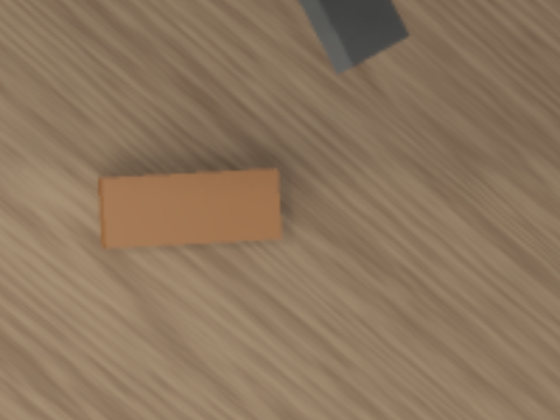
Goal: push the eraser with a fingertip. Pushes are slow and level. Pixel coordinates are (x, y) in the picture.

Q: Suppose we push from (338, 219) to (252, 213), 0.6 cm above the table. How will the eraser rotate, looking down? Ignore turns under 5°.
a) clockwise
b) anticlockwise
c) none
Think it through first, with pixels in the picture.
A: In the picture, it goes mostly left.
The center of mass is at (188, 208).
The push's line passes through the center of mass.
Pushing left, through the center of mass, slides it with almost no turn.
Answer: c
